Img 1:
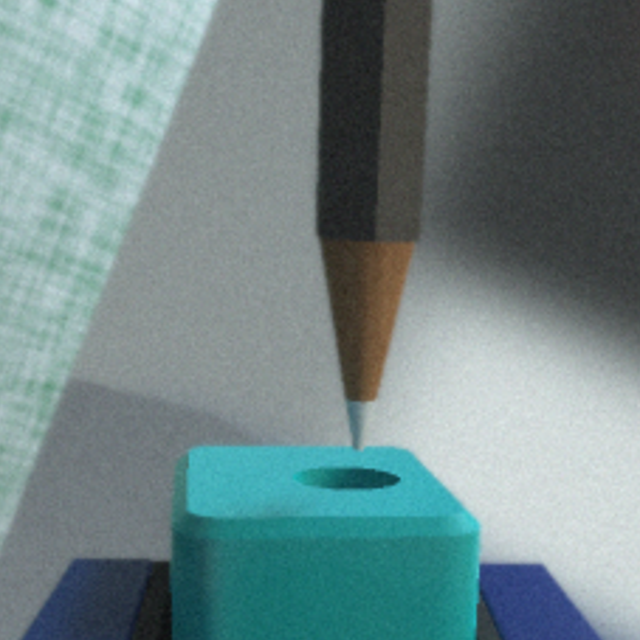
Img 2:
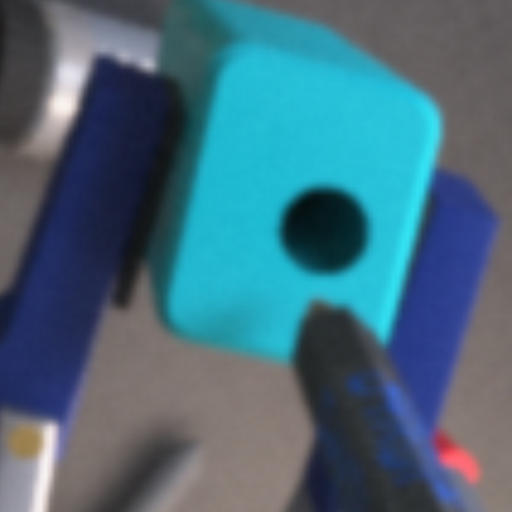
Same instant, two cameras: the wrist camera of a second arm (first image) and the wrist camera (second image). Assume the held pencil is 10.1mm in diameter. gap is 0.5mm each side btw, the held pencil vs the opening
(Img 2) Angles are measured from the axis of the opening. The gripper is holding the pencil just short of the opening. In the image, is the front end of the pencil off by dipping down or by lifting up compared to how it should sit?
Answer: up
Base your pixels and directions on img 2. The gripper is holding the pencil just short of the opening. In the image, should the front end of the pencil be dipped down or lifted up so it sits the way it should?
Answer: down
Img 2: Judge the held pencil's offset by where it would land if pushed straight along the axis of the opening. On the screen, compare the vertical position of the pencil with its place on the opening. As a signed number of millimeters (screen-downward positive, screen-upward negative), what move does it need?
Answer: -7 mm
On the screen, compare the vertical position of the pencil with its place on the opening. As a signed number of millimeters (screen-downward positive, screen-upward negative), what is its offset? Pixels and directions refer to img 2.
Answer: +7 mm
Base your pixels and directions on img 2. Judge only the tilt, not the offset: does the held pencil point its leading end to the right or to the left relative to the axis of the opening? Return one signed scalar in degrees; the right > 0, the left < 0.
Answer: 1
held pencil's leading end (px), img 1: (358, 449)
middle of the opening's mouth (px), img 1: (346, 477)
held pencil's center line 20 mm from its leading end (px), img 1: (367, 231)
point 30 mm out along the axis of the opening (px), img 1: (354, 171)
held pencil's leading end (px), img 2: (314, 299)
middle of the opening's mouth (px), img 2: (324, 231)
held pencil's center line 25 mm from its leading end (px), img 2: (340, 361)
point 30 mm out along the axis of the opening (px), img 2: (360, 282)
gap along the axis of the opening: 4 mm
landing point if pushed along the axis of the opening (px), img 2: (310, 291)
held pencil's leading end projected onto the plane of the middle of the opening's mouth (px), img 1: (357, 495)
